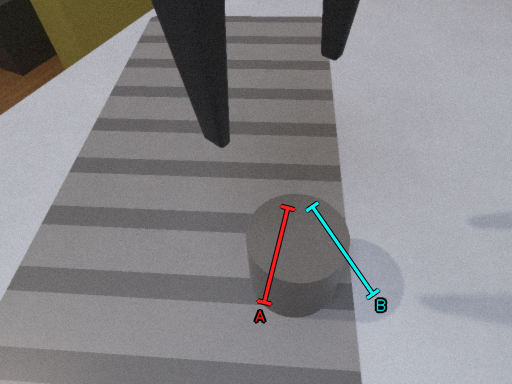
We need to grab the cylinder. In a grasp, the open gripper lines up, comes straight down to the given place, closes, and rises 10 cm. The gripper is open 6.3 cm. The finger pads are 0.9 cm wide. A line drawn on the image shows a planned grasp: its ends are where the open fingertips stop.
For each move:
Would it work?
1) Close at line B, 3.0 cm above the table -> No
